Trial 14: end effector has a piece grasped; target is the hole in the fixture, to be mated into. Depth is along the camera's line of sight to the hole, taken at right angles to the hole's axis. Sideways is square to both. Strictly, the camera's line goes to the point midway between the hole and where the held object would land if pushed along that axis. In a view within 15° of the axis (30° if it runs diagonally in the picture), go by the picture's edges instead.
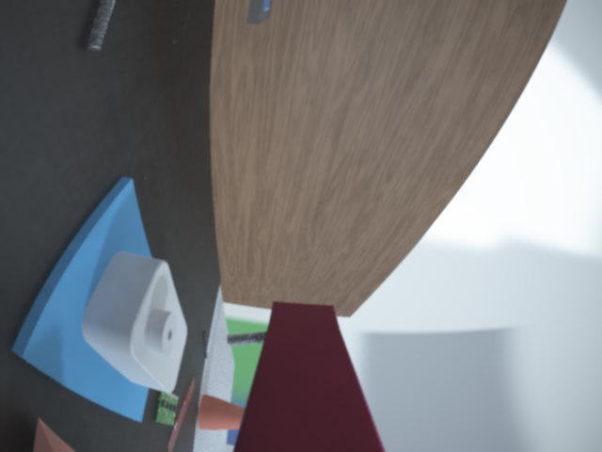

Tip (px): [228, 340]
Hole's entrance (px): [170, 334]
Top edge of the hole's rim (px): [171, 328]
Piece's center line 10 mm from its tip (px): [252, 338]
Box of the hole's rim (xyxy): [167, 328, 172, 340]
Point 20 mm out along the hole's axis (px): [217, 344]

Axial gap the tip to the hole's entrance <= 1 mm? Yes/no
No
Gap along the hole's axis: 24 mm
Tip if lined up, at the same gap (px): [227, 345]
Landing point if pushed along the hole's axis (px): [170, 328]

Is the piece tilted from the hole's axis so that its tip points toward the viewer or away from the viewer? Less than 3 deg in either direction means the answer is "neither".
Away

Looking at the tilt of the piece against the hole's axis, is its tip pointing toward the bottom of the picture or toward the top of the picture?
Down

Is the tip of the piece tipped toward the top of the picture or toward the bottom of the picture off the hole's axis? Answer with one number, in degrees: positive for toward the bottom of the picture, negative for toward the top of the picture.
13.1

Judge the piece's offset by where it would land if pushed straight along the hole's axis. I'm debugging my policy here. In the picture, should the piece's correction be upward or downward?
Downward

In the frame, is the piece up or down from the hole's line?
It's up from the line in the frame.
